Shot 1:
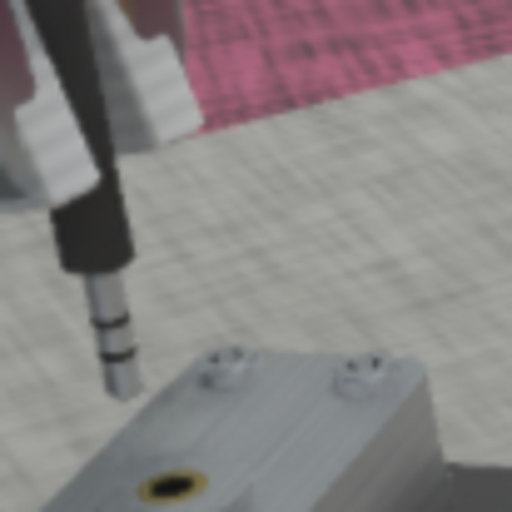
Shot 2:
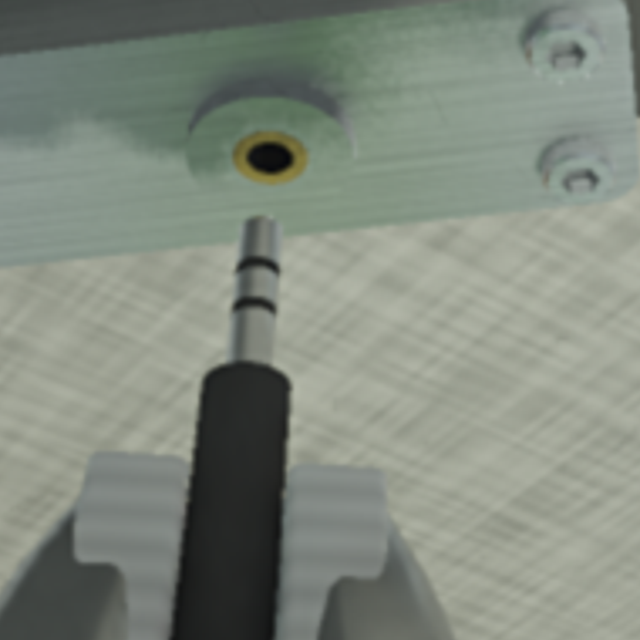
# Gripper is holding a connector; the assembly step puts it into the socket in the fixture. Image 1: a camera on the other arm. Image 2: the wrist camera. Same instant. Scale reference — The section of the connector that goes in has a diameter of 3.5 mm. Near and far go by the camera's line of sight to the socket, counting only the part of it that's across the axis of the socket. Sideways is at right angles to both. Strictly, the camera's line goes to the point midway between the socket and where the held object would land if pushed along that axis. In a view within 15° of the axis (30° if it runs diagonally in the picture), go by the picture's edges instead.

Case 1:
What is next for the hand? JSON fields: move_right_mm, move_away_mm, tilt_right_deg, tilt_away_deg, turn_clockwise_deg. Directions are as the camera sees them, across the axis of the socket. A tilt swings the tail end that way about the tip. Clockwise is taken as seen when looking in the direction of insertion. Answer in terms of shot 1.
{"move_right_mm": 1.9, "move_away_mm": -2.0, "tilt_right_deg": -2, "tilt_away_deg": 3, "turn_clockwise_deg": 0}
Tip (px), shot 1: (126, 393)
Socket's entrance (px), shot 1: (172, 487)
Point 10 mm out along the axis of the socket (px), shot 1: (148, 394)
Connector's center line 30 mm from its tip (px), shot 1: (63, 98)
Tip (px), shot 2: (262, 224)
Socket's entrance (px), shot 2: (270, 157)
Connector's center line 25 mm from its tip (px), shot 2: (231, 540)
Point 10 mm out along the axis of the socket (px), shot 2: (261, 250)
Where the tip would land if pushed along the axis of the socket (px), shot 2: (270, 135)
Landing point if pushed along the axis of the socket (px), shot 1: (149, 482)
